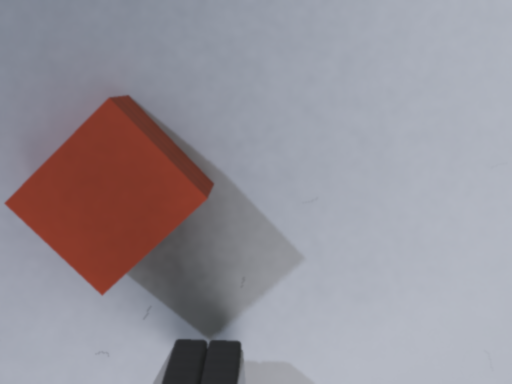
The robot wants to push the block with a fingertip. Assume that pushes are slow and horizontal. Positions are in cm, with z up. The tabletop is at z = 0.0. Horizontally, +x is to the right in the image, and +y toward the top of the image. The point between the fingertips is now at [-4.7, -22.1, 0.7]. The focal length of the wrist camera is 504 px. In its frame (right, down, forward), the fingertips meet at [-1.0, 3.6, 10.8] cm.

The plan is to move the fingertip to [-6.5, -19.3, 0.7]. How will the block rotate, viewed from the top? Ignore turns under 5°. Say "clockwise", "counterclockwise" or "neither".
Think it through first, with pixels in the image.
The push goes from [208, 357] to [116, 230].
In the image, it goes mostly up.
The center of mass is at [115, 192].
The push's line passes left of the center of mass.
Pushing up, left of the center of mass, turns it clockwise.
Answer: clockwise
